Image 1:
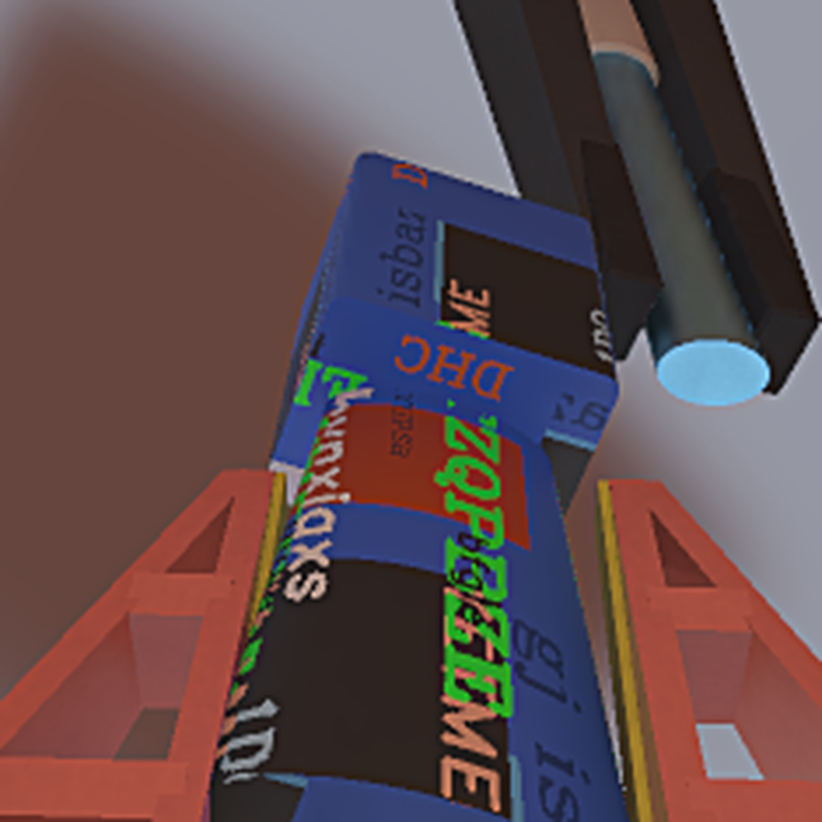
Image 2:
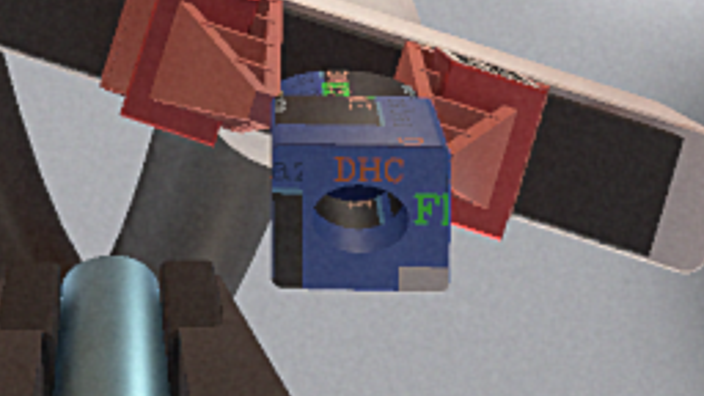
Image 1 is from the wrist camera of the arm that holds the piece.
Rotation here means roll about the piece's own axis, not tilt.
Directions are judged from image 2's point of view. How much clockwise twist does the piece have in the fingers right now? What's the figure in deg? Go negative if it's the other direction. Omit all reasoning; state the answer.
-17.8

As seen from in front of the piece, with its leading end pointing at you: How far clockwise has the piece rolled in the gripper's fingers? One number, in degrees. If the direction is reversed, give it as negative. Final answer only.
-17.8

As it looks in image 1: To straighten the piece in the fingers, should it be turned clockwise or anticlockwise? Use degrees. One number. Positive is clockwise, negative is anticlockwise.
-17.8

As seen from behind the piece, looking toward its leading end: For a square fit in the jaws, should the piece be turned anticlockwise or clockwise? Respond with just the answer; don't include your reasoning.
anticlockwise
